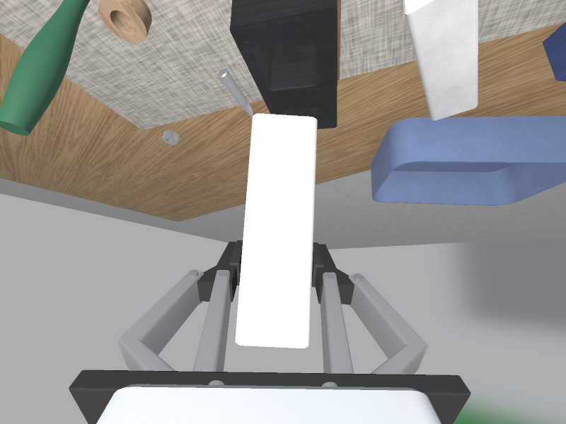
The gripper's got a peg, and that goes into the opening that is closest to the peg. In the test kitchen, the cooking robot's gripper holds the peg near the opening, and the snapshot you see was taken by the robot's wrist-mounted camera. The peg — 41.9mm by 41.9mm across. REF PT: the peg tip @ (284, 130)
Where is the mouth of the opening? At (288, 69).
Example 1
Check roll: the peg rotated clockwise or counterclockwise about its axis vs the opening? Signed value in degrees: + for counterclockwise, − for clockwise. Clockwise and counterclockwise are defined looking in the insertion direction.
-14.2
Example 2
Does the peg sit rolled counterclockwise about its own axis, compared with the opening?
no
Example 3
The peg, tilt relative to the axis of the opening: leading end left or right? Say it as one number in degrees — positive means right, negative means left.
1.0
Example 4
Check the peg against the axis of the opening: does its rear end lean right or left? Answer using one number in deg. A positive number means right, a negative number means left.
-1.0
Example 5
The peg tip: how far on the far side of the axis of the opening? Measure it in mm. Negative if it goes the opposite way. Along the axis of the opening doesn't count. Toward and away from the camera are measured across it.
-3.6
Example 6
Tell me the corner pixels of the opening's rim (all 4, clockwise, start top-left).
(251, 50), (313, 40), (318, 84), (268, 90)
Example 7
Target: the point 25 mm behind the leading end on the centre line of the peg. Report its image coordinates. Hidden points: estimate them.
(282, 163)
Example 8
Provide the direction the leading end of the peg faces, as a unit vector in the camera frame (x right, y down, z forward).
[0.05, -0.99, 0.14]
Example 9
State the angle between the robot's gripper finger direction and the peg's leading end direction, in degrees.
57.8
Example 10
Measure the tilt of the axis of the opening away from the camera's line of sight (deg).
50.2
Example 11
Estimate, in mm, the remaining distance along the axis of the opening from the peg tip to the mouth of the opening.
51.4 mm
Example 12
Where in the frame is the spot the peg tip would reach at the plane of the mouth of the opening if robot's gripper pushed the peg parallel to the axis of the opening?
(286, 65)
